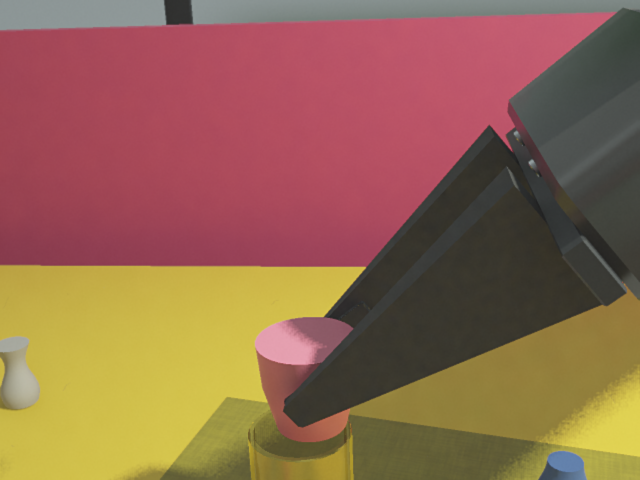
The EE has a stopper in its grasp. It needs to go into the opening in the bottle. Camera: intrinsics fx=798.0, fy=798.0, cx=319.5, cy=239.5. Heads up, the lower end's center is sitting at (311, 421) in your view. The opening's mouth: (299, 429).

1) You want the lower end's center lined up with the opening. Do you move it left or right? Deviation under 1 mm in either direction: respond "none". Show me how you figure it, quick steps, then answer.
Lower end at (311, 421), opening at (299, 429)
Gap along the axis ≈ 3.3 mm
Pushed straight in, it lands at (312, 430)
Its miss has a component of 12.3 px right
Scale that way ≈ 3.09 px/mm
Offset = 12.3 / 3.09 = 4.0 mm
Answer: left
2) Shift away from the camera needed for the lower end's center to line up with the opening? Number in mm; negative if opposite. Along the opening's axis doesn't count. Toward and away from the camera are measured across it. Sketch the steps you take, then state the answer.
Lower end at (311, 421), opening at (299, 429)
Gap along the axis ≈ 3.3 mm
Pushed straight in, it lands at (312, 430)
Its miss has a component of 1.2 px closer to the camera
Scale that way ≈ 1.74 px/mm
Offset = 1.2 / 1.74 = 0.7 mm
Answer: 0.7
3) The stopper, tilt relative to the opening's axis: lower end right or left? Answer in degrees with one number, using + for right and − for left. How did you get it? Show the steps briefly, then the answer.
Lower end at (311, 421)
20 mm back along its center line: (308, 366)
If it were straight, that would be at (309, 366)
The difference has a component of 1.3 px left
At about 3.19 px/mm, that's 1.3 / 3.19 = 0.4 mm
Its top leans asin(0.4 / 20) = 1° that way, so its lower end points right
Answer: 1
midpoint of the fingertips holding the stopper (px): (300, 382)
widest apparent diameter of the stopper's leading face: 70 px
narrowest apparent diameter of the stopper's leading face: 39 px
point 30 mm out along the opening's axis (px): (295, 347)
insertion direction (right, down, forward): [0.04, 0.94, 0.34]
